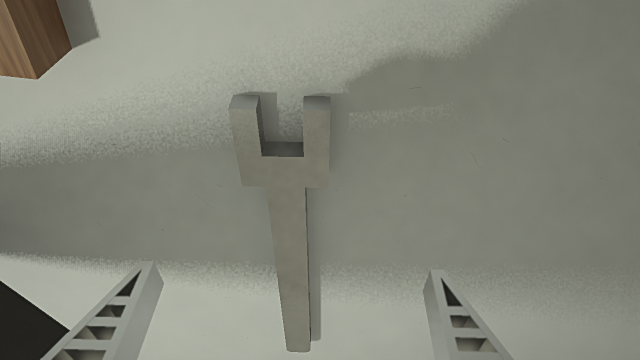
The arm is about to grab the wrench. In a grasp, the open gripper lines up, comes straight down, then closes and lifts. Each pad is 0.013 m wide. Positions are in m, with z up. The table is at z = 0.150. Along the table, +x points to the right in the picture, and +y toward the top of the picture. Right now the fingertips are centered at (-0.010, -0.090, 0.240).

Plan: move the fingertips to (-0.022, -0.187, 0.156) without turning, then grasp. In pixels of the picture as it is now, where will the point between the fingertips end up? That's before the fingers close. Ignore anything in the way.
(290, 249)

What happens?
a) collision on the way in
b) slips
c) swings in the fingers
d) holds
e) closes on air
d

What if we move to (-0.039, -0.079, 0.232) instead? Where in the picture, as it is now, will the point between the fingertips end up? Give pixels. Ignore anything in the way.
(203, 235)

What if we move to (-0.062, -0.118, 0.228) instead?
(167, 287)

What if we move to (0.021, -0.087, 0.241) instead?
(388, 276)

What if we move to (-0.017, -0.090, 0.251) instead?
(266, 306)

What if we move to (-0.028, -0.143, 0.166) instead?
(275, 214)

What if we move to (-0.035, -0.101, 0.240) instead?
(220, 293)

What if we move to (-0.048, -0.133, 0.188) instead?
(228, 232)

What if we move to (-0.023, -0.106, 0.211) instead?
(266, 237)
